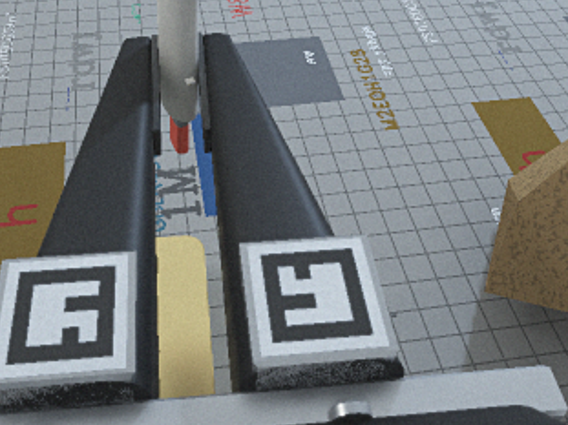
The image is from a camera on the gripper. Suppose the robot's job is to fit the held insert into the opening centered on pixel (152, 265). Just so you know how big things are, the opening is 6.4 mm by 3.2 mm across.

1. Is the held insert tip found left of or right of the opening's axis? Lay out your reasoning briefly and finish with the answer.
Leading end at [179, 145], opening at [152, 265]
Gap along the axis ≈ 46.8 mm
Pushed straight in, it lands at [184, 265]
Its miss has a component of 32.8 px right
Scale that way ≈ 3.76 px/mm
Offset = 32.8 / 3.76 = 8.7 mm
Answer: right

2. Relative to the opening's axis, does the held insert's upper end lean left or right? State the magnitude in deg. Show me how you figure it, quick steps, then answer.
Leading end at [179, 145]
30 mm back along its center line: [177, 36]
If it were straight, that would be at [174, 40]
The difference has a component of 3.3 px right
At about 5.08 px/mm, that's 3.3 / 5.08 = 0.6 mm
Its upper end leans asin(0.6 / 30) = 1° that way, so its leading end points left
Answer: 1° right

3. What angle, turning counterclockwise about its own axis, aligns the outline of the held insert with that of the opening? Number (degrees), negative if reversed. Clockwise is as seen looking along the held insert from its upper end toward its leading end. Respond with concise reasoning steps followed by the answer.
Across its leading end, its midline runs from [173, 146] to [185, 143]
Matched to the opening, that would run from [172, 145] to [186, 145]
So it's rolled about 17° counterclockwise
Answer: -17

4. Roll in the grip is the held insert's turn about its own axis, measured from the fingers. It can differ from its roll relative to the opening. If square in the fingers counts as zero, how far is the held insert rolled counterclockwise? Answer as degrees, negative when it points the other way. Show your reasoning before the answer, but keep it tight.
Across its leading end, its midline runs from [173, 146] to [185, 143]
Square in the fingers, that would run from [172, 145] to [186, 145]
So it's rolled about 18° counterclockwise
Answer: 18

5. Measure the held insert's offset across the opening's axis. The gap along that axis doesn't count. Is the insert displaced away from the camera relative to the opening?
No

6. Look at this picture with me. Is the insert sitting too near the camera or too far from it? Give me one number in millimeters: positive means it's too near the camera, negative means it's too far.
+1.2 mm

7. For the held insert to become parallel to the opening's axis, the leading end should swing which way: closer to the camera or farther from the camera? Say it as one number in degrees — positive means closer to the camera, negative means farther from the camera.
-2
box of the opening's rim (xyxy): [146, 255, 158, 275]
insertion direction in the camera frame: [-0.02, 0.76, 0.65]
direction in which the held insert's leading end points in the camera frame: [-0.03, 0.78, 0.62]
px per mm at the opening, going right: 3.8
